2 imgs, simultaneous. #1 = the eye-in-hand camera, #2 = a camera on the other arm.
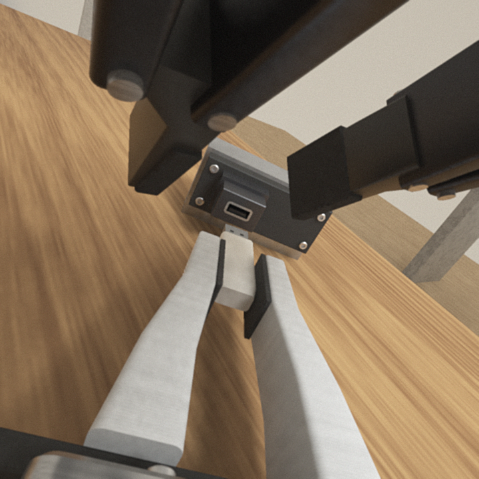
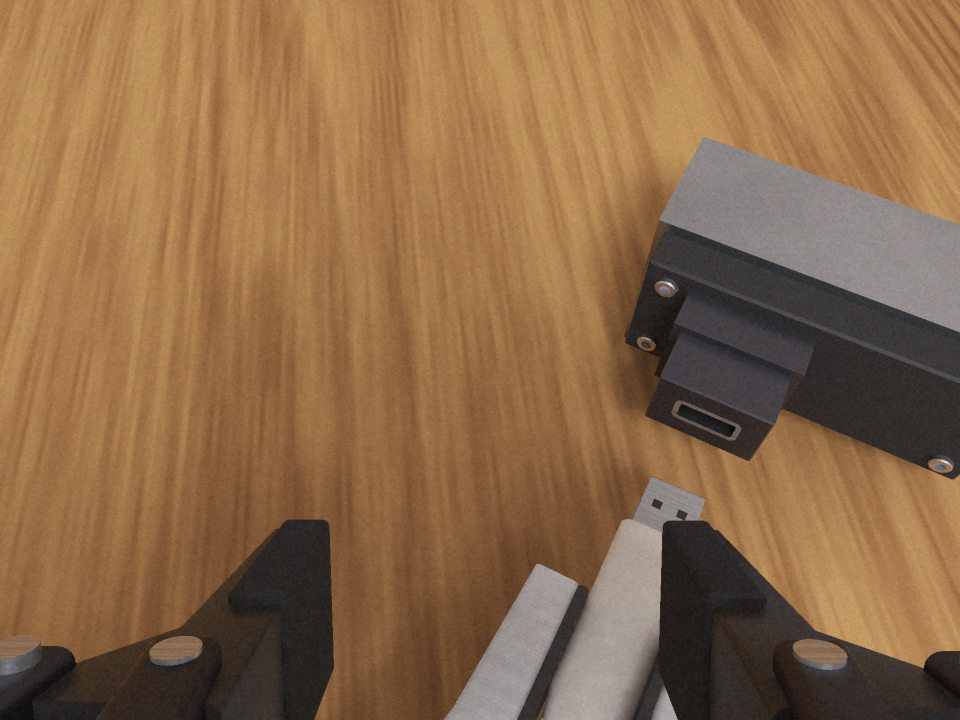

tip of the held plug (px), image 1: (235, 231)
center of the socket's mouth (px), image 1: (238, 211)
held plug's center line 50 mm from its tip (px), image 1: (234, 293)
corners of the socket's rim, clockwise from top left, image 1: (229, 203), (250, 212), (246, 219), (225, 210)
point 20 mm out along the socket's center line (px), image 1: (238, 228)
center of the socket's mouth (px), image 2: (705, 420)
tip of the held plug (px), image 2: (676, 491)
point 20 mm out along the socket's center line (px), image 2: (674, 496)
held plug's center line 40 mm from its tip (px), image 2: (604, 668)
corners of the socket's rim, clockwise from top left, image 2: (681, 403), (736, 427), (730, 437), (676, 414)
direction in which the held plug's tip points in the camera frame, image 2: [0.46, -0.74, 0.50]
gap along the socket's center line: 16.7 mm
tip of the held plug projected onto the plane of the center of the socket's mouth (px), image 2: (702, 429)
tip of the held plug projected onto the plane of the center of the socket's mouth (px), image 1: (235, 217)
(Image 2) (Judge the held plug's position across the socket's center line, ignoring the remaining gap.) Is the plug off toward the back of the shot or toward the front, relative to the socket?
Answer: Toward the back
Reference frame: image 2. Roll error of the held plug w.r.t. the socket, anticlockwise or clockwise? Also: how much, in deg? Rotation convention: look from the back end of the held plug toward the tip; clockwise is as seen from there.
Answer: anticlockwise, 2.3°
